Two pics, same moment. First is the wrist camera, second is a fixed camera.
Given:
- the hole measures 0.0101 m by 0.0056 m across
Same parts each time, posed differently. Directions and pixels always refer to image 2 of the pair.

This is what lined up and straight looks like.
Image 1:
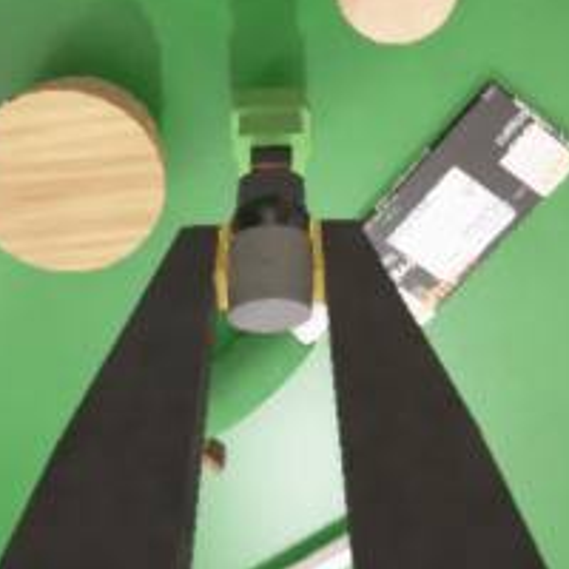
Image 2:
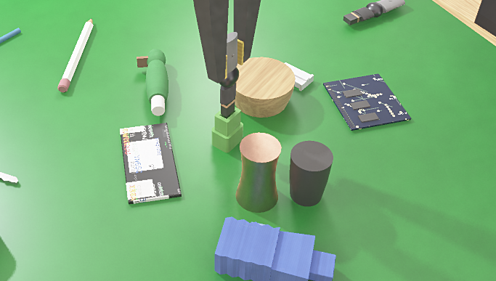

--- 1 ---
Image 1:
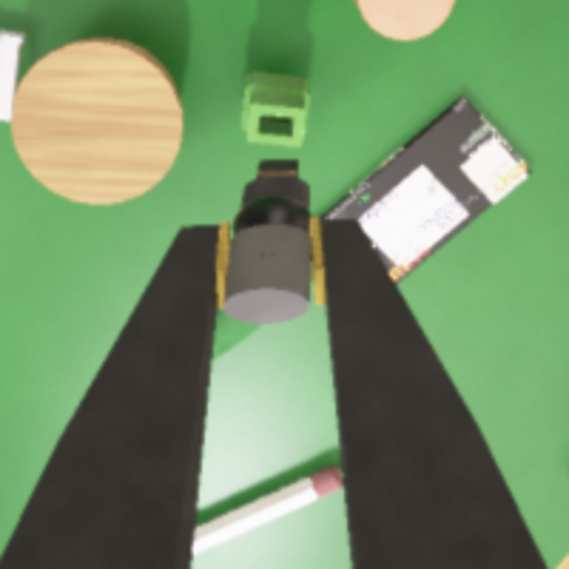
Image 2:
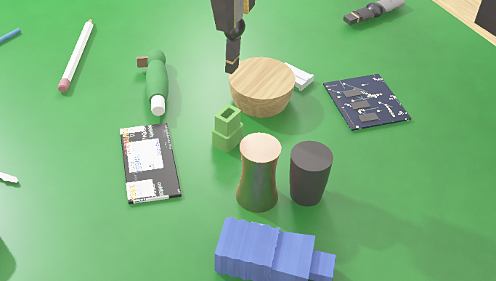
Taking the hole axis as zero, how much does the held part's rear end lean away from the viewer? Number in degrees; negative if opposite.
+2

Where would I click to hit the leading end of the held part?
(231, 69)

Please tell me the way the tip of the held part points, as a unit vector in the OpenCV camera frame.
[0.00, 0.77, 0.64]
